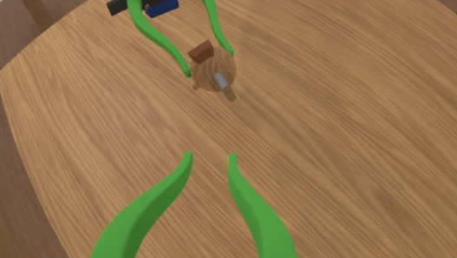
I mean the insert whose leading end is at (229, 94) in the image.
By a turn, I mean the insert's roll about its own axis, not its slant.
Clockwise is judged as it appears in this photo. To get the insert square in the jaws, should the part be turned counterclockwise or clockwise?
Clockwise
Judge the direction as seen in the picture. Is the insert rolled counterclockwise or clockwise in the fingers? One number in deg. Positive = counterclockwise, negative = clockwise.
+16
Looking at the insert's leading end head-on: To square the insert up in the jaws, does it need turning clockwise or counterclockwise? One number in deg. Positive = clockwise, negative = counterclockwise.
+16
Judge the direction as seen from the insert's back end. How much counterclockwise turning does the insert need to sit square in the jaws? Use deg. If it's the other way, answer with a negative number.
+16
